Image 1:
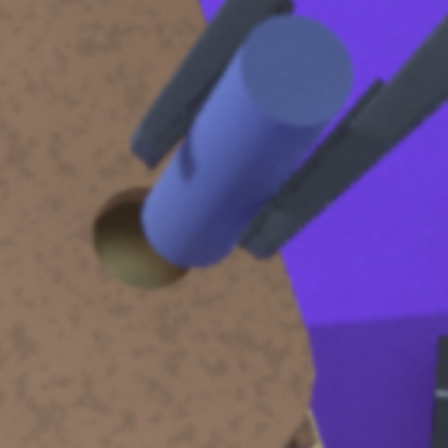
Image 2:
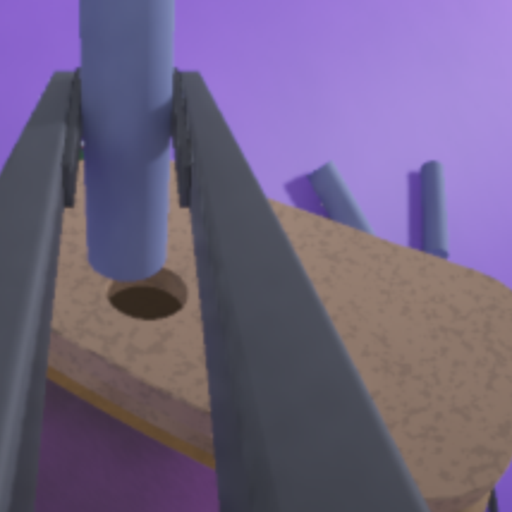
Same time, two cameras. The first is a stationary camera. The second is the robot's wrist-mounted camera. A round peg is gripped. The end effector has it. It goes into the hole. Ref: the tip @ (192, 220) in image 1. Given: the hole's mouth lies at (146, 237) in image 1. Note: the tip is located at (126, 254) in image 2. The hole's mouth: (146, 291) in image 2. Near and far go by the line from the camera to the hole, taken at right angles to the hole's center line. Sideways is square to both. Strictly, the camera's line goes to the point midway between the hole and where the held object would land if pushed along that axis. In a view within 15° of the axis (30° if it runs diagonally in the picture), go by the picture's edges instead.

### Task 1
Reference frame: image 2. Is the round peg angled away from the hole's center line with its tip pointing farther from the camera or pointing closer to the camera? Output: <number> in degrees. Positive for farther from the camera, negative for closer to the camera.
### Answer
0
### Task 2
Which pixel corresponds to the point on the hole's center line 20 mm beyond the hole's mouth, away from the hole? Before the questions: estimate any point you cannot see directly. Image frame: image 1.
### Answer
(167, 190)
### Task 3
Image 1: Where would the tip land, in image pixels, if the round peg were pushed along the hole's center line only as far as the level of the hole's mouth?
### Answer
(180, 246)
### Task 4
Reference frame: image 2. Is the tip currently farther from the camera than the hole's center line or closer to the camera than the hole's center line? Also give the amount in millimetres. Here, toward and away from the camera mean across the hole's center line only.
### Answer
closer, 2.6 mm
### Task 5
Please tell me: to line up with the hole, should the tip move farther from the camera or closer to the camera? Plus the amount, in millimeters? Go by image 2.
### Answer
farther, 2.6 mm
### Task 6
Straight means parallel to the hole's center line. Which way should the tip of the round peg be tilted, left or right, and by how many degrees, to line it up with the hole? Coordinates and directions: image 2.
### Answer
Left, 3 degrees
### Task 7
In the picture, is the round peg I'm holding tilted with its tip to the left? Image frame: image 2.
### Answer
No
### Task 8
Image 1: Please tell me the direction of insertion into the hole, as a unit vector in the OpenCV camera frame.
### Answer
[-0.28, 0.20, 0.94]
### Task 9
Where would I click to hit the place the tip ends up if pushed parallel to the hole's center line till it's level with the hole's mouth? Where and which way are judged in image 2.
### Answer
(123, 298)
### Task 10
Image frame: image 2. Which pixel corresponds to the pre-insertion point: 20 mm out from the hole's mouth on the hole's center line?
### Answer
(155, 207)
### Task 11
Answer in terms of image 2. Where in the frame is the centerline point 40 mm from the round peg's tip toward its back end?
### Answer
(126, 47)
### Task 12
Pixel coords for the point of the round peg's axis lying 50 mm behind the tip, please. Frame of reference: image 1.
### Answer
(276, 100)
